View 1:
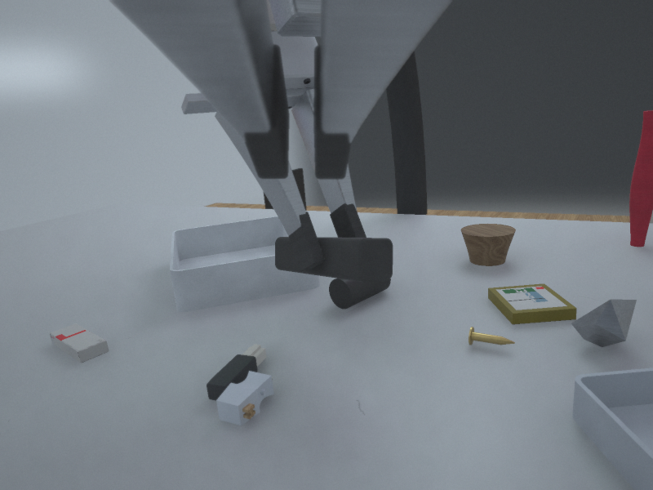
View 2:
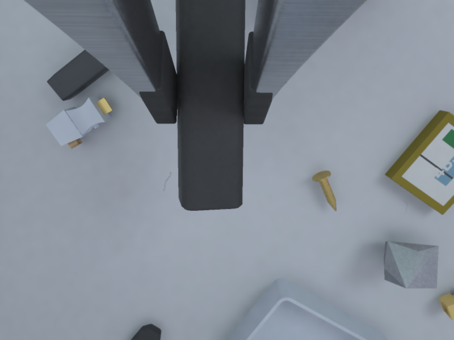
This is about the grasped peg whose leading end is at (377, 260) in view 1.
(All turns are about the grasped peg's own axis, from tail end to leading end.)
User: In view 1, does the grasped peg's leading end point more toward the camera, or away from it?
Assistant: toward

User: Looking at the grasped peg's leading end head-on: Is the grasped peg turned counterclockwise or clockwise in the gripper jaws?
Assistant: clockwise

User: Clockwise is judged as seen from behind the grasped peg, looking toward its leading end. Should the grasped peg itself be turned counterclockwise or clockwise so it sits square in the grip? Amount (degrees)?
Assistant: clockwise, 12°
